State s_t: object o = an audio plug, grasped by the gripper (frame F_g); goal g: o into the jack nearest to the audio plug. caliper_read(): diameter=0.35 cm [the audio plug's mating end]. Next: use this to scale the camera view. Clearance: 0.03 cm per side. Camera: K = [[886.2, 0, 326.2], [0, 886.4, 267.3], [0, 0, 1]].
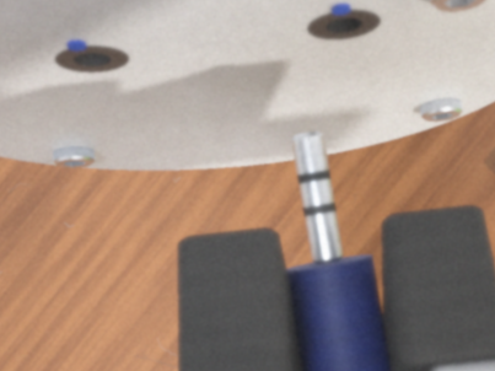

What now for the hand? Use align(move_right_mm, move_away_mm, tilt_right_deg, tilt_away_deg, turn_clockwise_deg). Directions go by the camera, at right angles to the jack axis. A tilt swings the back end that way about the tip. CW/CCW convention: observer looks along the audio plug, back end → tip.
align(5.3, -0.3, -3, -11, 0)
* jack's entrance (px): (343, 25)
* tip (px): (306, 133)
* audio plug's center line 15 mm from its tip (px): (330, 271)
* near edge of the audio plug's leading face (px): (306, 132)
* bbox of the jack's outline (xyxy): [325, 17, 362, 32]
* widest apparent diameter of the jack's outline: 37 px
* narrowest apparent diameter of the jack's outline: 14 px
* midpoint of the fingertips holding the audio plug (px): (336, 285)
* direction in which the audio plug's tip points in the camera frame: [-0.17, -0.98, -0.08]
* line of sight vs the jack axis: 68 degrees
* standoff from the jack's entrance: 11.4 mm
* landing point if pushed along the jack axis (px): (295, 31)
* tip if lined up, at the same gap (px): (355, 127)
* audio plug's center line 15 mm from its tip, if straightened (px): (321, 272)
